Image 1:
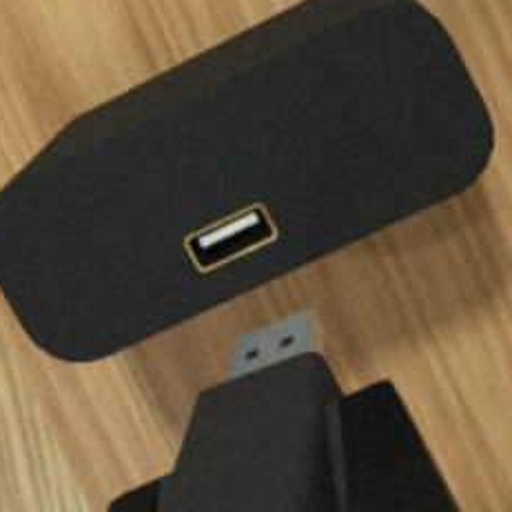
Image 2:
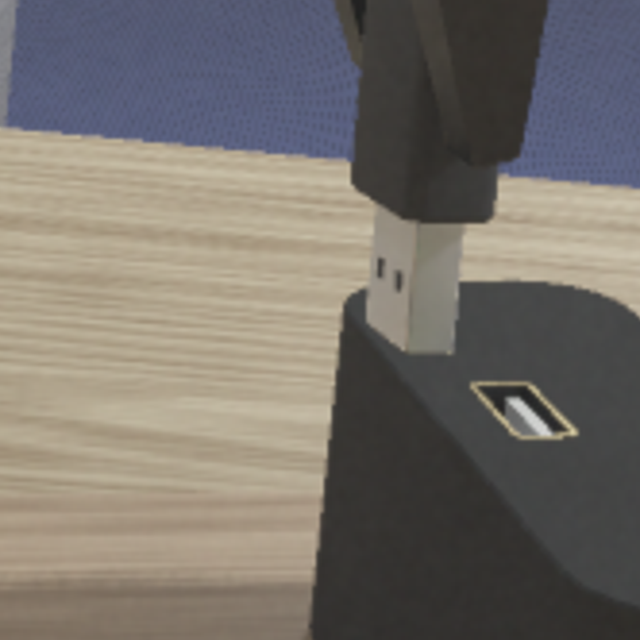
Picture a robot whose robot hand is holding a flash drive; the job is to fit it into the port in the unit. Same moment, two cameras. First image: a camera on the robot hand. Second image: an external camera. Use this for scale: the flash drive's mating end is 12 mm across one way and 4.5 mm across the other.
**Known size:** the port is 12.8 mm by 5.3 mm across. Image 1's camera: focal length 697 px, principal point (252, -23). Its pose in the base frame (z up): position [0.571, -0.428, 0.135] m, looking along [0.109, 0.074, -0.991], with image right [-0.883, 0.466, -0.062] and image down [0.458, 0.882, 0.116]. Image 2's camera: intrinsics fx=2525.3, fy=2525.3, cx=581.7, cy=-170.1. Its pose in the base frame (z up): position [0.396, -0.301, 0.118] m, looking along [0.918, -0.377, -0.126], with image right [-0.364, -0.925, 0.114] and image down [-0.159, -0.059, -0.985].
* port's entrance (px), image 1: (230, 237)
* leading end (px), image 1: (282, 335)
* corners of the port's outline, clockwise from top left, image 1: (185, 240), (259, 205), (275, 235), (202, 270)
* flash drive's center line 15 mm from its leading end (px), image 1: (266, 415)
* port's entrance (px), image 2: (522, 409)
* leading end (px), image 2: (408, 338)
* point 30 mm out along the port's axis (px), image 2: (559, 93)
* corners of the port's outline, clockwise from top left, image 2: (473, 385), (525, 383), (573, 434), (519, 436)
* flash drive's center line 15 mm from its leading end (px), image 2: (423, 171)
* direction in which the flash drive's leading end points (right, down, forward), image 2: [-0.09, 1.00, 0.02]
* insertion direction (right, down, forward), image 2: [-0.11, 0.99, 0.13]
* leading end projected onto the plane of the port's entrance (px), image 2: (398, 423)
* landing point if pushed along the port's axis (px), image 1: (283, 302)
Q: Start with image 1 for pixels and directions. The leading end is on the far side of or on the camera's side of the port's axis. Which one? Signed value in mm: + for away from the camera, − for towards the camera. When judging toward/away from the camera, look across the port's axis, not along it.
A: 9.3
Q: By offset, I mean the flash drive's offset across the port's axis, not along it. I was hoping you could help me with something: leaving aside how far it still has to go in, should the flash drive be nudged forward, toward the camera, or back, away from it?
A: forward
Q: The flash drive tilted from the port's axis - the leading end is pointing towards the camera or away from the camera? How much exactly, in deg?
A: 3 degrees towards
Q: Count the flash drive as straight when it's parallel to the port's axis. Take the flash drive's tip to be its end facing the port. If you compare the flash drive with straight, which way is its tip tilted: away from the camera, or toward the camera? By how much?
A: Toward the camera, 3 degrees
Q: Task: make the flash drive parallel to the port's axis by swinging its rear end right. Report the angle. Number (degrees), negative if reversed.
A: 6
